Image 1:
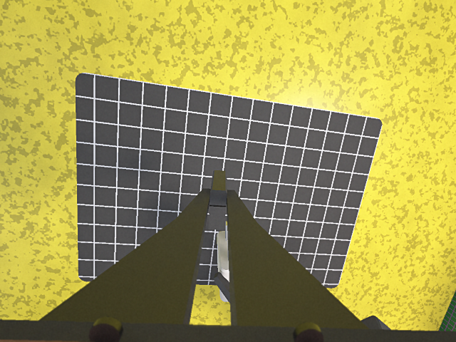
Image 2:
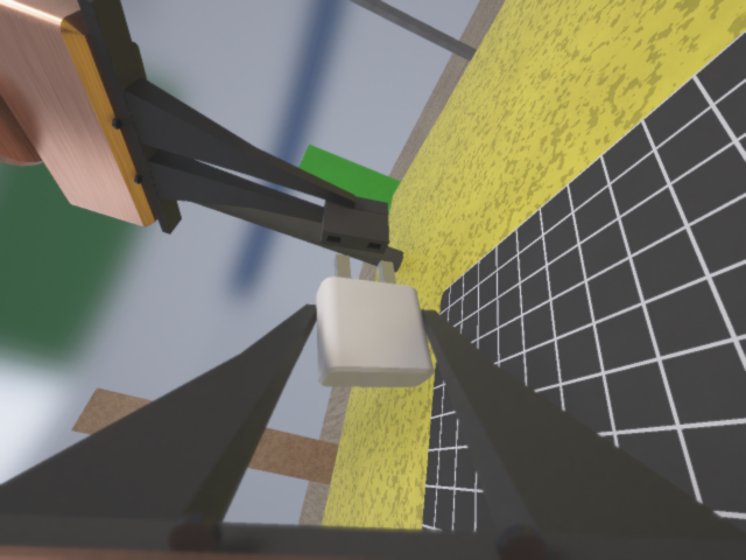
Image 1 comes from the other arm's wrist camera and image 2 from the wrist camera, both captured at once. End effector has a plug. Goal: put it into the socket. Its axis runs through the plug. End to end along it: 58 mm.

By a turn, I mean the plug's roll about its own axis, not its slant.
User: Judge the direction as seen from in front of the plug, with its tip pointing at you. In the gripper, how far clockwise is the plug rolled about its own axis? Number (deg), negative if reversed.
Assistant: -19.1
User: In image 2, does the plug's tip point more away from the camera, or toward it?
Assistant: Away
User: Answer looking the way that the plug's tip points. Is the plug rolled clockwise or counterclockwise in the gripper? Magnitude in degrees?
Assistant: Clockwise, 19.1°
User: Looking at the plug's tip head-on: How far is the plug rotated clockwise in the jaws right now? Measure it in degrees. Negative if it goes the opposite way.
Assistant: -19.1
